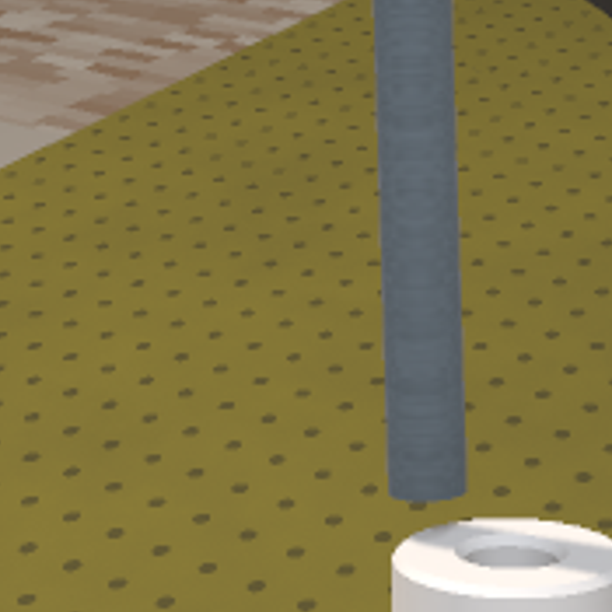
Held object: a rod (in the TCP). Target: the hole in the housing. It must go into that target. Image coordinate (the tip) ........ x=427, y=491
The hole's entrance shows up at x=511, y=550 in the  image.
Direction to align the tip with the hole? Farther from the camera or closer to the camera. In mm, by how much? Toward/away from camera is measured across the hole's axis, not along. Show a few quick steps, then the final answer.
Tip at x=427, y=491, hole at x=511, y=550
Gap along the axis ≈ 2.1 mm
Pushed straight in, it lands at x=427, y=531
Its miss has a component of 18.2 px farther from the camera
Scale that way ≈ 5.89 px/mm
Offset = 18.2 / 5.89 = 3.1 mm
=> Closer, 3.1 mm
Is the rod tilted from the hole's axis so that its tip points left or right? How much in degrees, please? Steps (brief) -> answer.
Tip at x=427, y=491
20 mm back along its center line: x=415, y=108
If it were straight, that would be at x=431, y=108
The difference has a component of 15.8 px left
At about 19.06 px/mm, that's 15.8 / 19.06 = 0.8 mm
Its rear end leans asin(0.8 / 20) = 2° that way, so its tip points right
=> Right, 2°
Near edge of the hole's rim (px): x=512, y=565
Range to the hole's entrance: 9.9 cm
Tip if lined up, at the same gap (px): x=511, y=509
